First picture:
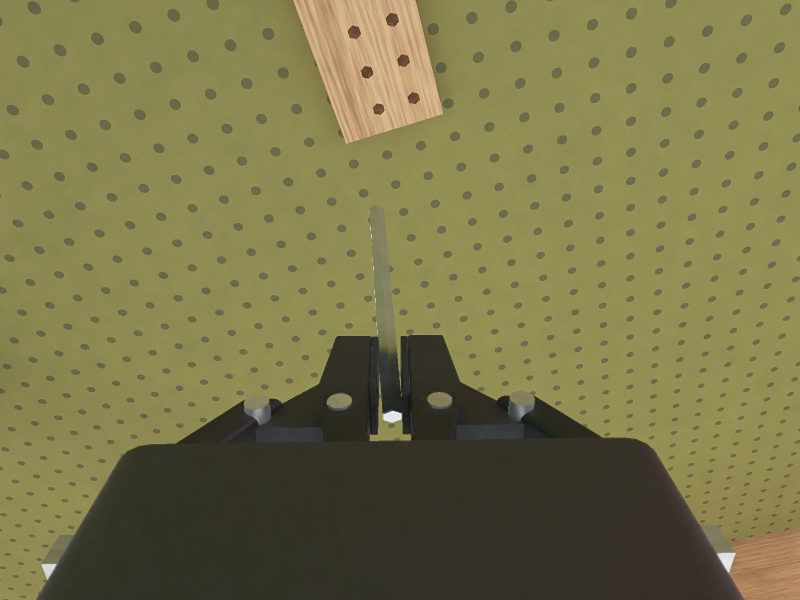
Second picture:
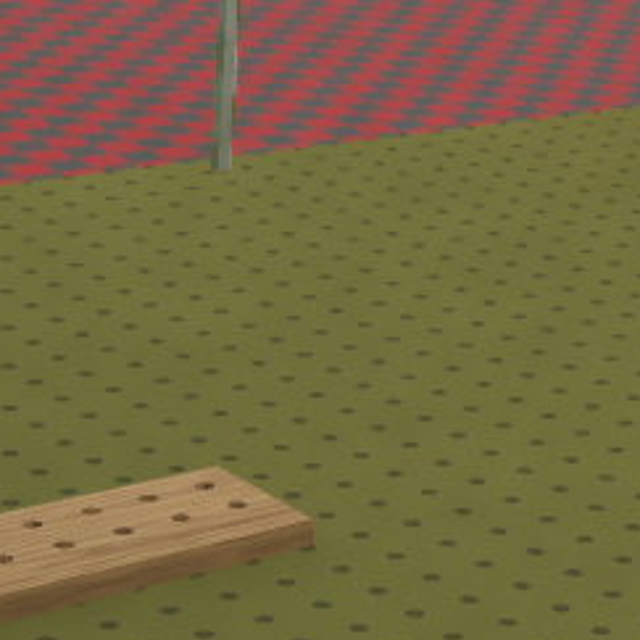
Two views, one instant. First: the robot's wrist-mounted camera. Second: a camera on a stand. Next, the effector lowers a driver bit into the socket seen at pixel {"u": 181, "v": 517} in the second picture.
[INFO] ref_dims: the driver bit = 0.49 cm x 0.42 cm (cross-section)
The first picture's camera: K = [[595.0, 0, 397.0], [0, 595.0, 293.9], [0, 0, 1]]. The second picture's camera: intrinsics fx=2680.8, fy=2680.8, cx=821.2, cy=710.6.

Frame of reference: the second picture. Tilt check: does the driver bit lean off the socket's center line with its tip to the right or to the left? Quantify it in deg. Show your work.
Tip at x=220, y=170
30 mm back along its center line: x=227, y=42
If it were straight, that would be at x=218, y=41
The difference has a component of 9.3 px to the right
At about 4.45 px/mm, that's 9.3 / 4.45 = 2.1 mm
Its rear end leans asin(2.1 / 30) = 4° that way, so its tip points to the left
So: 4° left

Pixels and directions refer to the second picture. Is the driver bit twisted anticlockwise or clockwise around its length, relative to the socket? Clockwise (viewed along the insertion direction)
Clockwise

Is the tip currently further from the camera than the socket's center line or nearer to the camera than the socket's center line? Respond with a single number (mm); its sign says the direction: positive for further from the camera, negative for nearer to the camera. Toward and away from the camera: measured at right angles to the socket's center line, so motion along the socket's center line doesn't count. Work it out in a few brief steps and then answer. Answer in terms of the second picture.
The second picture: tip at x=220, y=170, socket at x=181, y=517
The first picture: tip at x=376, y=210, socket at x=367, y=72
Let g be the gap along the axis, d the offset away from the second picture's camera, and s the offset to the right in the second picture
s ≈ 11.1 mm
In the second picture it looks 81.3 mm out along the axis: 0.93 g + 0.38 d = 81.3
In the first picture it looks -2.5 mm across the axis (right is positive): 0.93 d - 0.36 s = -2.5
Solving: g = 86.8 mm, d = 1.6 mm
So: 1.6
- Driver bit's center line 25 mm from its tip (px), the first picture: x=380, y=264
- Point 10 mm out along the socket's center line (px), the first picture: x=368, y=81
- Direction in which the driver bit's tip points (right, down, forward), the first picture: [-0.07, -0.69, 0.72]
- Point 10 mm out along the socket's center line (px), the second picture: x=180, y=480
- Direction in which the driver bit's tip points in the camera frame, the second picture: [-0.15, 0.90, 0.41]
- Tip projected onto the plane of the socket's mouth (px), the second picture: x=227, y=515
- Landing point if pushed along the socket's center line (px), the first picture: x=364, y=99
